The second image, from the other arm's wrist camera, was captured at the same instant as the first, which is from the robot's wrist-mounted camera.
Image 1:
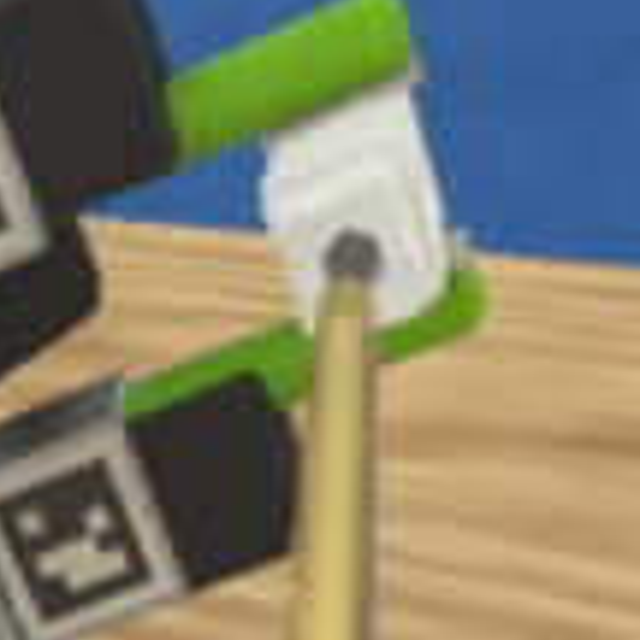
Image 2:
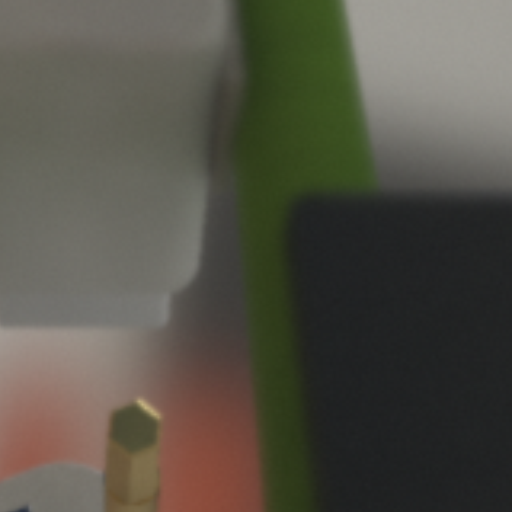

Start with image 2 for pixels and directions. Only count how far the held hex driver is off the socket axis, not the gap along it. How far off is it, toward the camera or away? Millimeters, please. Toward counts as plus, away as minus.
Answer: -1.4 mm

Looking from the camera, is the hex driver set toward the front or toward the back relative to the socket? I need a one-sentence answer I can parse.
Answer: It is set toward the back.

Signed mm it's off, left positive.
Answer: -4.0 mm

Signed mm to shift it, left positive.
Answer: 4.0 mm
